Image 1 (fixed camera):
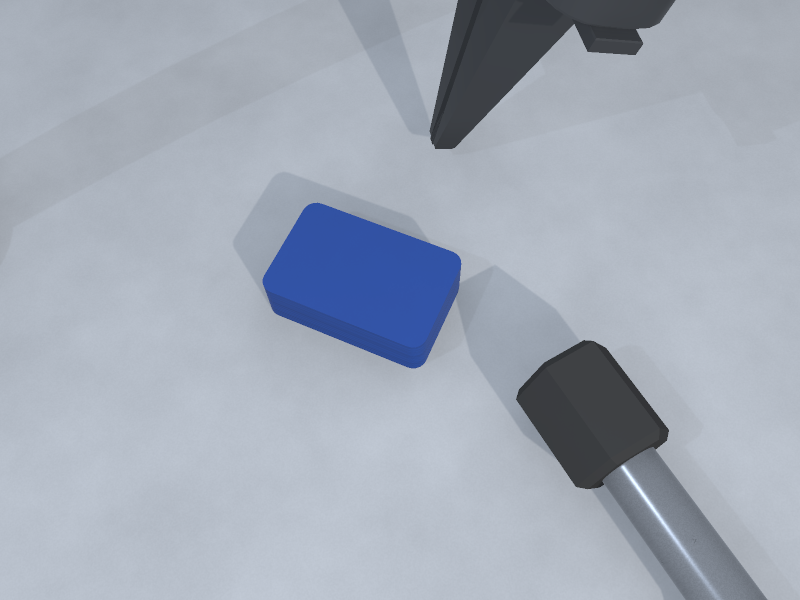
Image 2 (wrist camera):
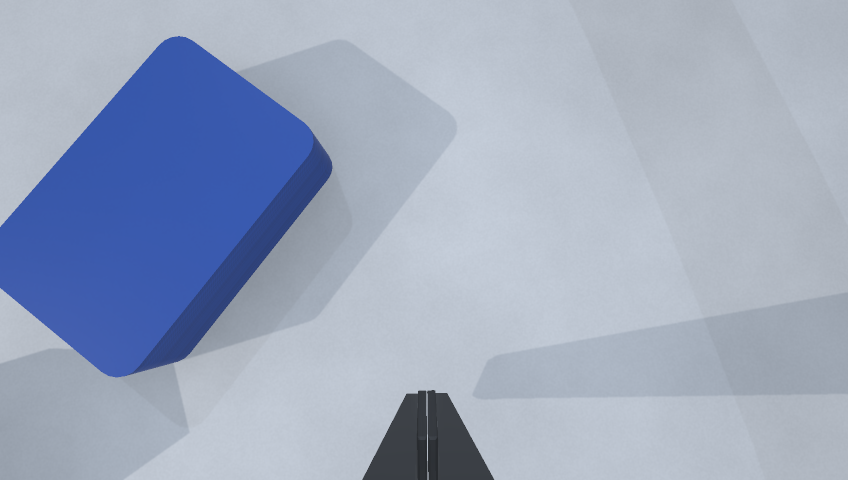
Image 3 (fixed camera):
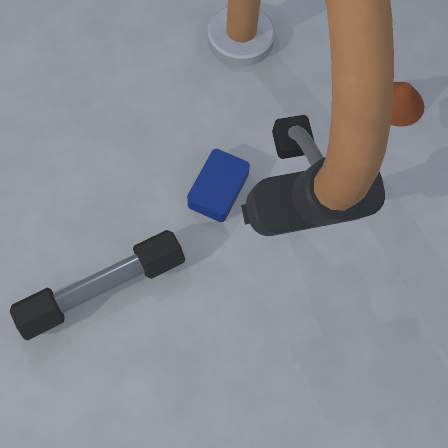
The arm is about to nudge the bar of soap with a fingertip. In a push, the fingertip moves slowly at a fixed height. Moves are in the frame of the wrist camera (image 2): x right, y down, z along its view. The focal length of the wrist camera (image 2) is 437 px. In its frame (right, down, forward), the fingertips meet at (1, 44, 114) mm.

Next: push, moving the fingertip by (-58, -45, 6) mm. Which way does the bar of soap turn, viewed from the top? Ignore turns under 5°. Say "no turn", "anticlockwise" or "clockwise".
no turn

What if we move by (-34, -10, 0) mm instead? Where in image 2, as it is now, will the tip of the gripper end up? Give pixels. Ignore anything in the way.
(295, 370)
